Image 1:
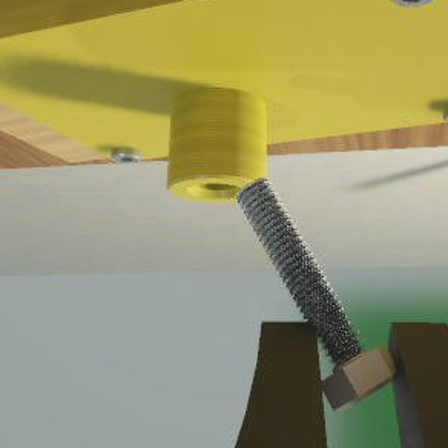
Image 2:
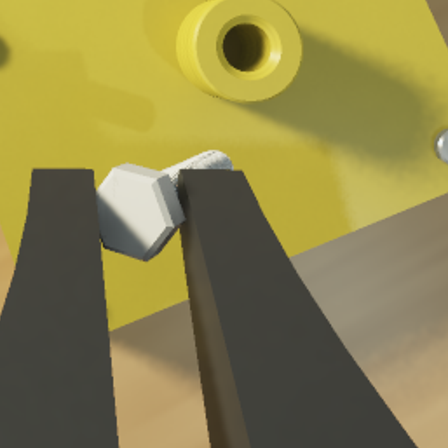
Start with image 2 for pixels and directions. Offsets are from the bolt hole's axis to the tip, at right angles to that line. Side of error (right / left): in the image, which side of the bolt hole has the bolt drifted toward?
Left
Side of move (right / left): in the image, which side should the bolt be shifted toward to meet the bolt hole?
Right
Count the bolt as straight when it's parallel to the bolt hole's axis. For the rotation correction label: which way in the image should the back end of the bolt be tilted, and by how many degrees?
Right, 29°
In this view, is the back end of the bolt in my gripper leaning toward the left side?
Yes
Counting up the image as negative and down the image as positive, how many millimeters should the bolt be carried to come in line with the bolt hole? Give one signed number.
-15.2 mm
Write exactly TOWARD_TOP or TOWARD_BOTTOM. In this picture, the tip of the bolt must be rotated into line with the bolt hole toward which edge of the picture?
TOWARD_BOTTOM
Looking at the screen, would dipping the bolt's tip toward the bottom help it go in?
Yes
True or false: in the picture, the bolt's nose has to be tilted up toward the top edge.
False
